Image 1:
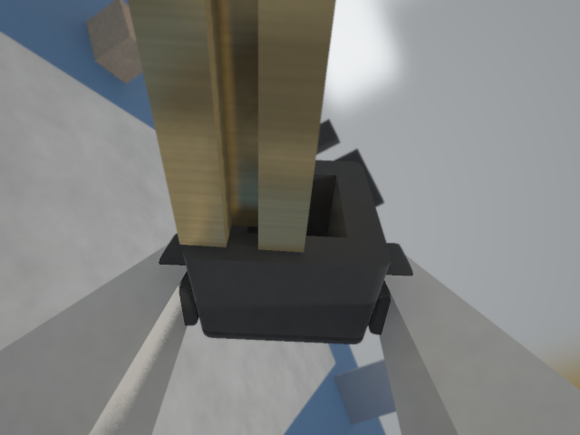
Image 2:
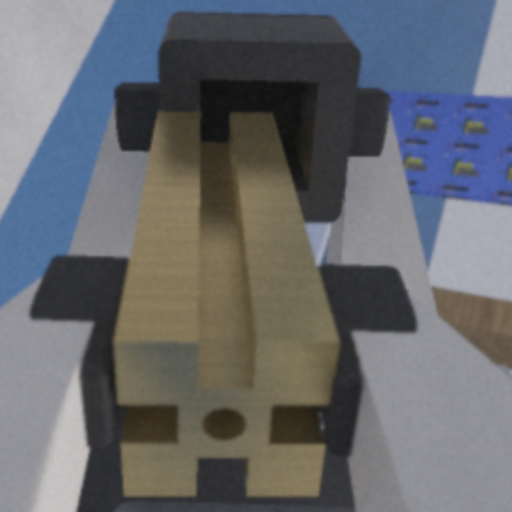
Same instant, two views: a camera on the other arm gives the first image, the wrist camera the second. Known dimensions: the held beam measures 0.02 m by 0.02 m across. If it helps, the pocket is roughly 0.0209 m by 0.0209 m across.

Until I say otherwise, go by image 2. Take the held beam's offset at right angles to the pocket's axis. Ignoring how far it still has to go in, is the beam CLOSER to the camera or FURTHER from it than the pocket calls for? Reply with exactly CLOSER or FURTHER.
FURTHER
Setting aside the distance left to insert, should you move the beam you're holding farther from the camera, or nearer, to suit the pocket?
Nearer
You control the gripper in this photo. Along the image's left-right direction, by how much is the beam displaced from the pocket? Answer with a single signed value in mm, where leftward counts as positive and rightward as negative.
+8 mm
